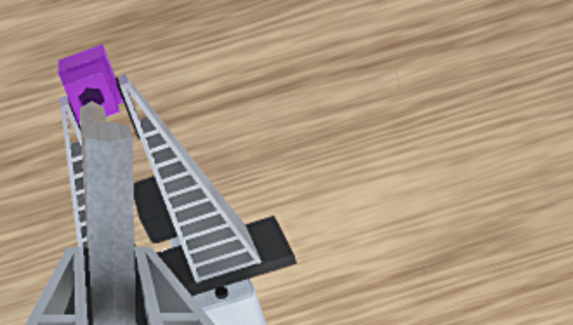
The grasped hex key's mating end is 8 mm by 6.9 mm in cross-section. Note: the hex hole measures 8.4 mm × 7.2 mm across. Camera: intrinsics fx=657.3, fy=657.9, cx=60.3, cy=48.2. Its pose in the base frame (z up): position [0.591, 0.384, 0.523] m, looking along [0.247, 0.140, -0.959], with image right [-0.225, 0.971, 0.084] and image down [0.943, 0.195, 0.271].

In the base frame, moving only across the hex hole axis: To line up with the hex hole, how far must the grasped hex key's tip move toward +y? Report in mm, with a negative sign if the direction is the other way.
1.5
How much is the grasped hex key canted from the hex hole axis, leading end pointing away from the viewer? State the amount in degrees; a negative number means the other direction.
1
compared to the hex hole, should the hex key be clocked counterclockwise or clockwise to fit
counterclockwise
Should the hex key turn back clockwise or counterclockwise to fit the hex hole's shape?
counterclockwise
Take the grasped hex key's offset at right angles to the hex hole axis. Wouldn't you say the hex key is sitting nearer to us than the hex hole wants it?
Yes
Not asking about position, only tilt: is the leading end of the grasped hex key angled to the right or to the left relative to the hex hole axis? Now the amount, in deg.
1° left
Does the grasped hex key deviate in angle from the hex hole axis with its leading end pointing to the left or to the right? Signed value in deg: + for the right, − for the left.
-1
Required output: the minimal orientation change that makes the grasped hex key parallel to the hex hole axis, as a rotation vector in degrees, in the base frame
[0, 2, 0]
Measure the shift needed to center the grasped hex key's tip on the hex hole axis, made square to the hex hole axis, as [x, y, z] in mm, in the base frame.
[4.0, 1.5, 0.0]
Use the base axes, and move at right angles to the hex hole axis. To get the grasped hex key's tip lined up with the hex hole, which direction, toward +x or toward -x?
+x
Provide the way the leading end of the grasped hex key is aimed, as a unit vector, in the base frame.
[-0.01, 0.09, -1.00]
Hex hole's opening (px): (91, 99)
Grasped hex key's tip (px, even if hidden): (91, 113)
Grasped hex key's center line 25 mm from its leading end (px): (95, 150)
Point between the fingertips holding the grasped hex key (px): (108, 262)
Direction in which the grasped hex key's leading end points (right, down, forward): [0.01, -0.26, 0.96]
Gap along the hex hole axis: 22.2 mm
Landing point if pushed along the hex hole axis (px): (89, 86)
